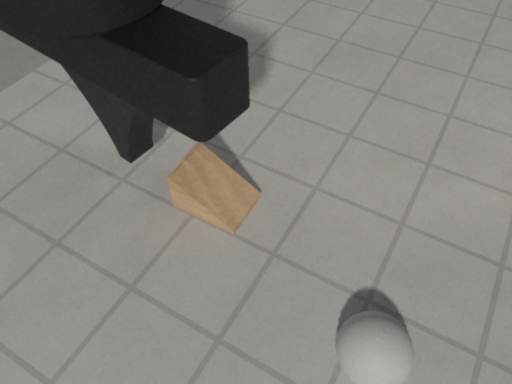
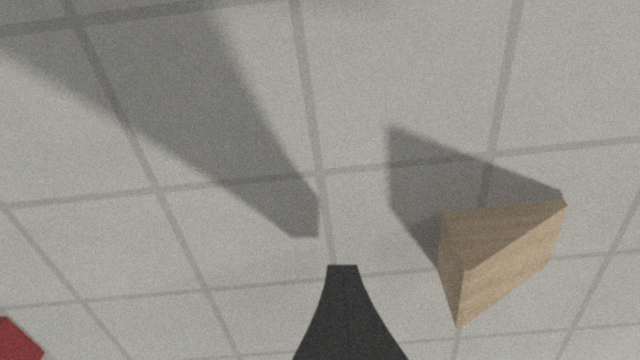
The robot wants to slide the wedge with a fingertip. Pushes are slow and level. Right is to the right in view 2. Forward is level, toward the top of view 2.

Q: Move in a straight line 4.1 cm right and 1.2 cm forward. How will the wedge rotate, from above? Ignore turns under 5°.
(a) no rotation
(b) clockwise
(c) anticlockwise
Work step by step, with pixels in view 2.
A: The push goes from [340, 279] to [467, 254].
In view 2, it goes mostly right.
The center of mass is at [489, 257]. Projected to the push's height, it's at [493, 265].
The push's line passes above the center of mass.
Pushing right, above the center of mass, turns it clockwise.
Answer: b
